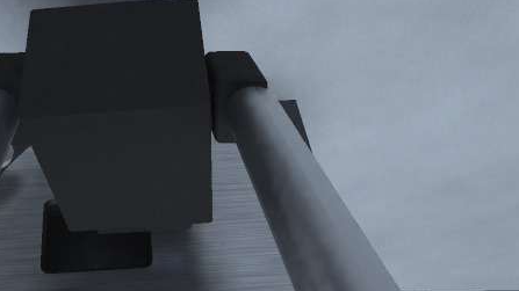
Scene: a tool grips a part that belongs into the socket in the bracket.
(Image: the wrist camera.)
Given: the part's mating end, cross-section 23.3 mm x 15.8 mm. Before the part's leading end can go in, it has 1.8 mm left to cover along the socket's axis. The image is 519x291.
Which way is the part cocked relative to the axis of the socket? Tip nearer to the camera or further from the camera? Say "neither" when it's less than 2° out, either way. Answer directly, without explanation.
Further
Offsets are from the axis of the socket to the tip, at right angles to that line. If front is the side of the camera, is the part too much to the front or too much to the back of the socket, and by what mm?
Too much to the back, 6.3 mm.
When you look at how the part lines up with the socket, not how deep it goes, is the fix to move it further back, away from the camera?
No
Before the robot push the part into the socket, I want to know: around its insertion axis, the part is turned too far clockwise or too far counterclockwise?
Too far clockwise
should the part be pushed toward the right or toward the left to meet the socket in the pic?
toward the left
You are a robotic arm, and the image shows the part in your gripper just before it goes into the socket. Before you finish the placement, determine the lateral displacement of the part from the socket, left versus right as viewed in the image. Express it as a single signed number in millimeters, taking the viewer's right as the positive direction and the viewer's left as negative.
+12.6 mm
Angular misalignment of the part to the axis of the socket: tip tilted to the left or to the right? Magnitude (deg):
6° right
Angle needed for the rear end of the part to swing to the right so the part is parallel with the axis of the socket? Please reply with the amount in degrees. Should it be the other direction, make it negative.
+6
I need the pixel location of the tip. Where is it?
(144, 202)
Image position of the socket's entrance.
(96, 231)
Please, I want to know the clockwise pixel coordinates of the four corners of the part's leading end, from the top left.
(102, 178), (185, 172), (189, 228), (101, 234)
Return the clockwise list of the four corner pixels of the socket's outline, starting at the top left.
(47, 202), (143, 197), (149, 263), (44, 270)
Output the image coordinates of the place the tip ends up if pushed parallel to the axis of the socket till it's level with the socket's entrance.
(144, 206)
